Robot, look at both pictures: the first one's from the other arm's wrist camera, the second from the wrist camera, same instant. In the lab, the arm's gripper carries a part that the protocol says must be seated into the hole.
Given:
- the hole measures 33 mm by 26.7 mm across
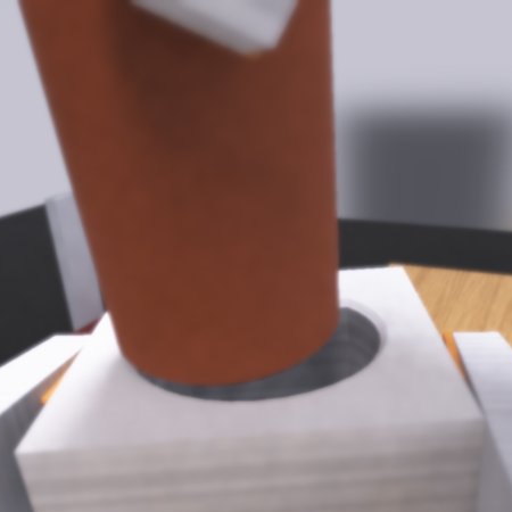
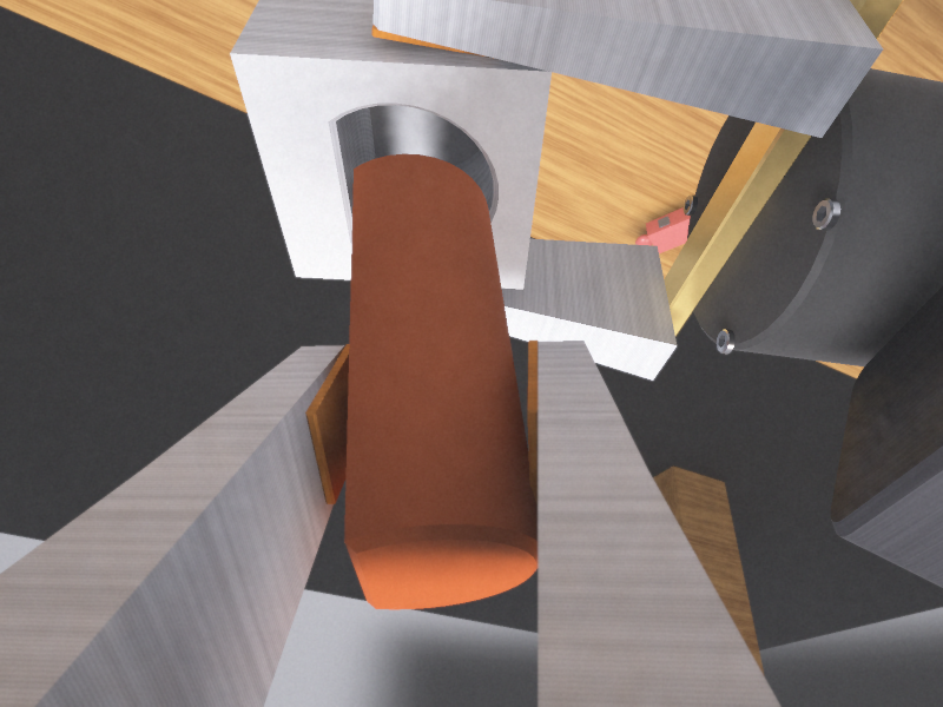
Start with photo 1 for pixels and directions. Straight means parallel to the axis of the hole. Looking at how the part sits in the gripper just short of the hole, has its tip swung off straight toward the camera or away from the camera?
Its tip has swung 8° away from the camera.
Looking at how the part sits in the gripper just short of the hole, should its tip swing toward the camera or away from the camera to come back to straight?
Its tip should swing 8° toward the camera.
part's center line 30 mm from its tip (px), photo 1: (194, 85)
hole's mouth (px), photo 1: (261, 334)
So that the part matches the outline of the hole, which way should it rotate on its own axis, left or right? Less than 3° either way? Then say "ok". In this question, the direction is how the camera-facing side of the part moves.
ok
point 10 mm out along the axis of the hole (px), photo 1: (254, 265)
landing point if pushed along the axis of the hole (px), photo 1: (232, 340)
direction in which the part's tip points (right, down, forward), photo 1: [0.03, 0.82, 0.57]
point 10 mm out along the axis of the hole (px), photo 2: (395, 229)
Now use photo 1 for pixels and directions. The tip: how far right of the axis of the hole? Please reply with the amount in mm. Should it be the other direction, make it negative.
-4
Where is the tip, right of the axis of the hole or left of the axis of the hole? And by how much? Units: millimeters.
left, 4 mm
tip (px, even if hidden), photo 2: (408, 218)
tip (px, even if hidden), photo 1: (230, 322)
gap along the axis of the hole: 3 mm
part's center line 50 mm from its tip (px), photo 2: (421, 467)
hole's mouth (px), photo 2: (402, 191)
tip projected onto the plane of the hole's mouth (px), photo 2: (409, 208)
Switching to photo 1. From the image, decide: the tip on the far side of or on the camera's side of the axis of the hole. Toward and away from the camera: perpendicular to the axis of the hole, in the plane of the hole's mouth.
camera's side
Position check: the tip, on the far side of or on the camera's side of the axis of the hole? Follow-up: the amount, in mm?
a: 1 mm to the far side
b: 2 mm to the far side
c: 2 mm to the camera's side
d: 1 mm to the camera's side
d
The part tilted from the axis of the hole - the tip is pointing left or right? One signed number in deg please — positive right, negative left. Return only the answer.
+1
